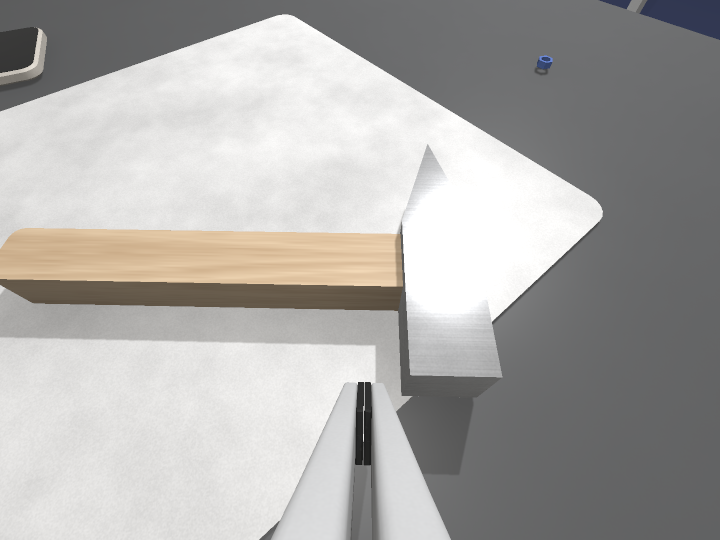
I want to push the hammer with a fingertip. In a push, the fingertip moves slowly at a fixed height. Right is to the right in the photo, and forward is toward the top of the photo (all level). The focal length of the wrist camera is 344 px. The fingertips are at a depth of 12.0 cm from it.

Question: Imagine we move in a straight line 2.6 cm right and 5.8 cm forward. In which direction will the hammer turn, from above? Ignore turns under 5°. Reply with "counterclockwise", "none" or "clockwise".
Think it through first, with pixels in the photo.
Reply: The push goes from (364, 404) to (422, 264).
In the photo, it goes mostly up.
The center of mass is at (413, 276).
The push's line passes through the center of mass.
Pushing up, through the center of mass, slides it with almost no turn.
Answer: none
